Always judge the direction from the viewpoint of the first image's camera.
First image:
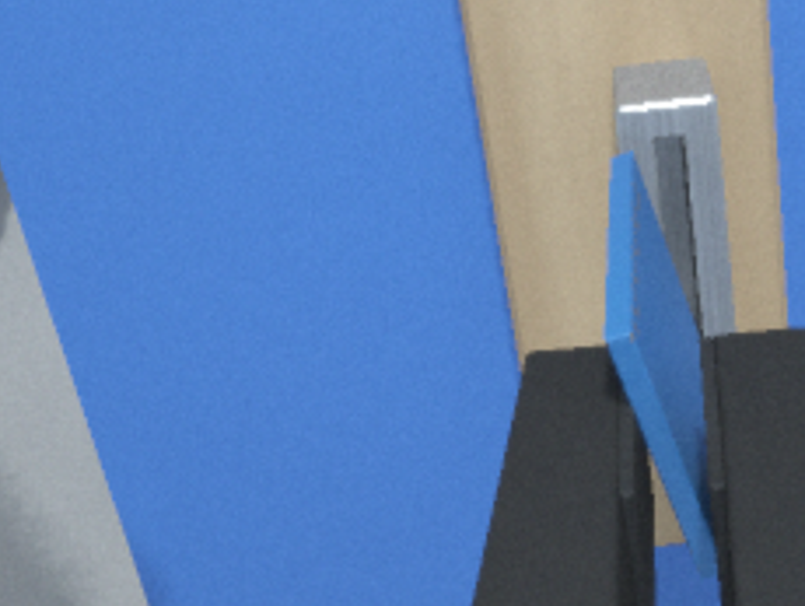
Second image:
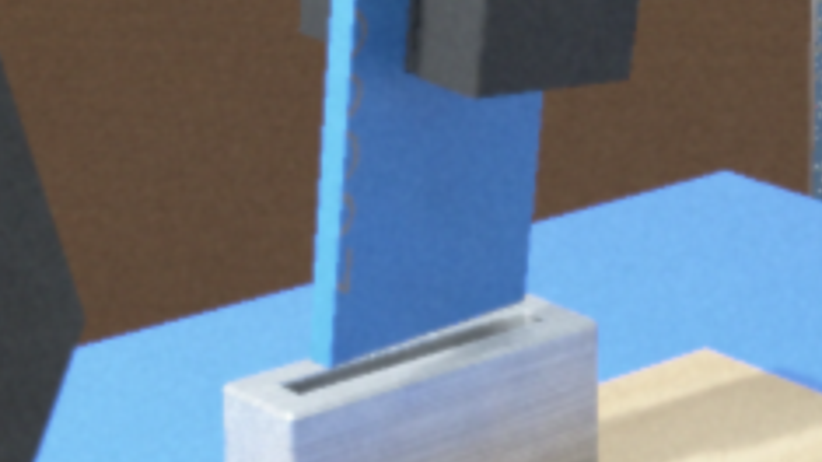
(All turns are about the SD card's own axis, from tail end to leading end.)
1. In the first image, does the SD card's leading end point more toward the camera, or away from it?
away
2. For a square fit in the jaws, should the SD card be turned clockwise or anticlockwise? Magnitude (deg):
clockwise, 12.3°
